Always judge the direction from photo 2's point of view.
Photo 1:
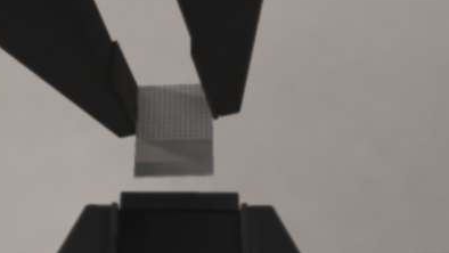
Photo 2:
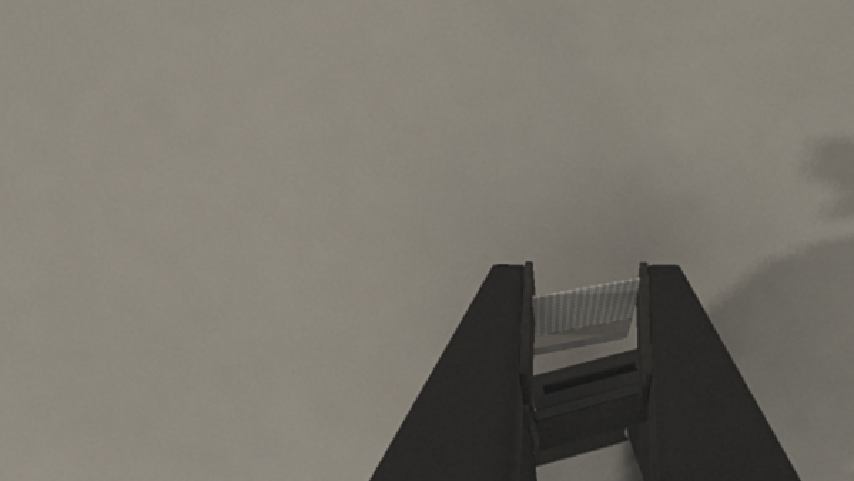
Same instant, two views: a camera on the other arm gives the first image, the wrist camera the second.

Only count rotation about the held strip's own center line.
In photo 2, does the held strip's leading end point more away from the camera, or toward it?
away
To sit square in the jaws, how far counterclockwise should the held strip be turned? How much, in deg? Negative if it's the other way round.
-12.8
